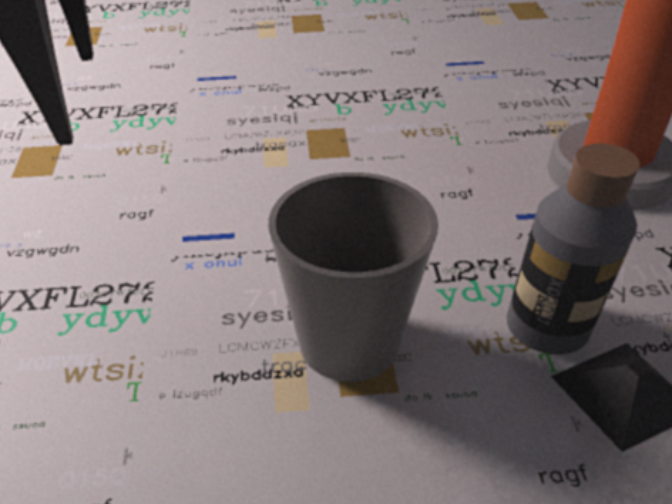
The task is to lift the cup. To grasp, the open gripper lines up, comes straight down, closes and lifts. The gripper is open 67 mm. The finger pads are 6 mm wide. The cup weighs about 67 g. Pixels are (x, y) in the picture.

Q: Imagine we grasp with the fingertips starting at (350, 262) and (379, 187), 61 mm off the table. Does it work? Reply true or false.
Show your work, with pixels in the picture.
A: Way in: clear.
The fingers overlap it by 28 mm from their tips.
Width at the pads: 7 mm
Once gripped, the pads press on it about 5° from head-on.
Weight: about 67 g
Center of mass: (350, 291), 37 mm horizontally from the middle of where it's gripped
The pads can hold that.
Answer: true
